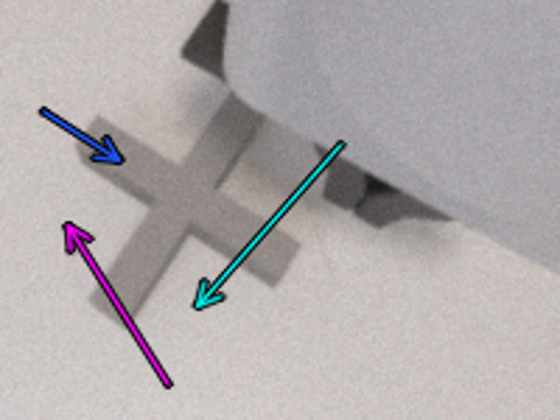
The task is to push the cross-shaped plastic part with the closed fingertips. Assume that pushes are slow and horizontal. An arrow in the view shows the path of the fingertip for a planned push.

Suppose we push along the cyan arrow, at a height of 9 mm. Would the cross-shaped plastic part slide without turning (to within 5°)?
No
